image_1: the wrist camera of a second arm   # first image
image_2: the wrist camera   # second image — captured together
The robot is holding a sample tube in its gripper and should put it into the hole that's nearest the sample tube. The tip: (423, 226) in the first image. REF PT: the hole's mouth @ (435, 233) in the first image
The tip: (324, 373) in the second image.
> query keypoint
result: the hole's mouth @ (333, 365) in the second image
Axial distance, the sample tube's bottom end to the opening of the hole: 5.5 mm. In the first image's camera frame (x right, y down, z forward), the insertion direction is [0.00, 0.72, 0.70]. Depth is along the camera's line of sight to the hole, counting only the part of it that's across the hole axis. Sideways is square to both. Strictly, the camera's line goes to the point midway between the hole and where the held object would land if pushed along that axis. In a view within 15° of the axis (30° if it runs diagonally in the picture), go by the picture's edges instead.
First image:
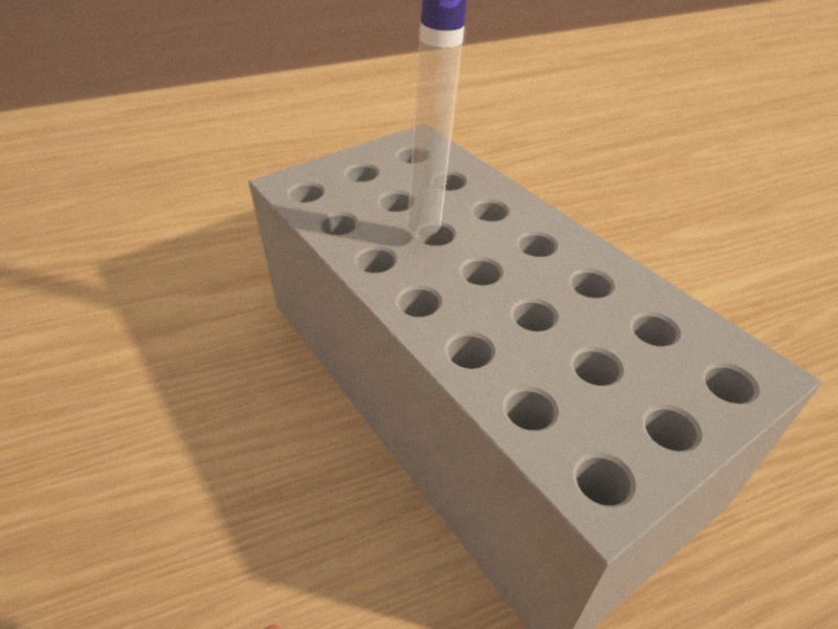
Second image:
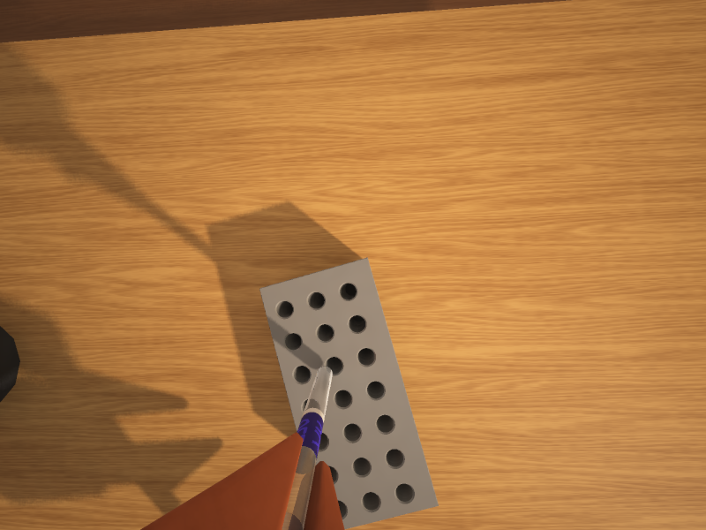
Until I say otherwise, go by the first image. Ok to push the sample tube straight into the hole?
No. Swing the sample tube's tail end 4° left, pivoting on its tip. Shift the sample tube 0.3 cm right and 0.4 cm farther from the camera. Then guide it straight in.
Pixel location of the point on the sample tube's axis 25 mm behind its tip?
(431, 144)
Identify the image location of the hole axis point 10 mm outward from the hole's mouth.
(436, 203)
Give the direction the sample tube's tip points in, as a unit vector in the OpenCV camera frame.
[-0.07, 0.70, 0.72]
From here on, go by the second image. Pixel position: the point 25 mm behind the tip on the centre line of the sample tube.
(320, 392)
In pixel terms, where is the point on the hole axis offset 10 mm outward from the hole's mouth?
(331, 371)
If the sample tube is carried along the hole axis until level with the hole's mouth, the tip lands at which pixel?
(326, 370)
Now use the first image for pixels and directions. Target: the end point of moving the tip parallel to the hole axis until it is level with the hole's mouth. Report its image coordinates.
(423, 242)
